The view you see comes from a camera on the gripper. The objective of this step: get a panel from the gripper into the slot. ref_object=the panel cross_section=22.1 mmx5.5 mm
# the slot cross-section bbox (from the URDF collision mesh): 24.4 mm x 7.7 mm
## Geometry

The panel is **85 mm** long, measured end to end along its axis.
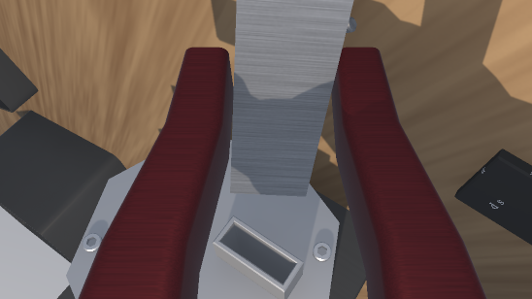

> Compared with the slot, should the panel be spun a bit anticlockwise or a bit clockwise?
clockwise
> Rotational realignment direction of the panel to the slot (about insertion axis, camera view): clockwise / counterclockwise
clockwise
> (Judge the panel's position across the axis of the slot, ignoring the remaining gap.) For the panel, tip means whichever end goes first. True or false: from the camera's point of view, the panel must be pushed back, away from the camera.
False
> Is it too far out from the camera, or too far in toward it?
Too far out from the camera, 11.6 mm.
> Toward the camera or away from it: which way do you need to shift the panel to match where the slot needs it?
Toward
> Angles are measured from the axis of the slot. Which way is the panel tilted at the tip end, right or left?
Left
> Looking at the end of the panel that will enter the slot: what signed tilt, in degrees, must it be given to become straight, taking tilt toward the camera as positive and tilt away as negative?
-7°
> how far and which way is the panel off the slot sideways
4.9 mm right
